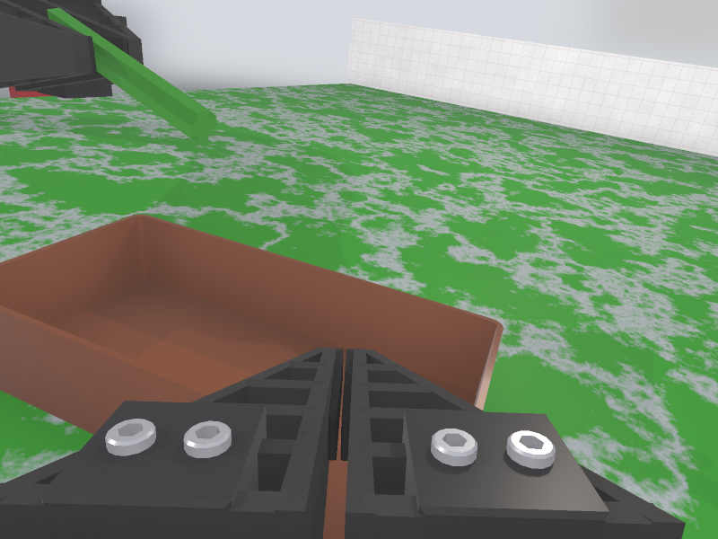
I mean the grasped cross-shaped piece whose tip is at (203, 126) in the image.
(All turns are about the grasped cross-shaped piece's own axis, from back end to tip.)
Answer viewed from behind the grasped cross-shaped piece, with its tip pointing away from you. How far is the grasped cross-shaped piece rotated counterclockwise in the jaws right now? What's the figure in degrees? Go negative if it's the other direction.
-13
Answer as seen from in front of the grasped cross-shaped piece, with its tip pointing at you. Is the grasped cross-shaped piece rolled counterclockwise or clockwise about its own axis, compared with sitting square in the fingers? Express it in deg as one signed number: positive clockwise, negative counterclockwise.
-13
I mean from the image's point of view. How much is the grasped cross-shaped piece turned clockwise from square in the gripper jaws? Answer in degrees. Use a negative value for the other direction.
-13
